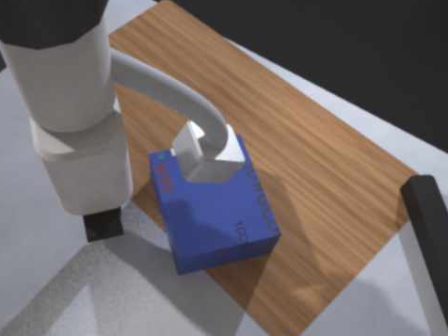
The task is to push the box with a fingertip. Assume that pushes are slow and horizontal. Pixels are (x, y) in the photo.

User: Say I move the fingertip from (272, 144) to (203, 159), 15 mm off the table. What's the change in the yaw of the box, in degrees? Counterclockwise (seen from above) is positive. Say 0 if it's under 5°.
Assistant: 28

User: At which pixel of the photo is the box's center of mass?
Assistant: (209, 203)
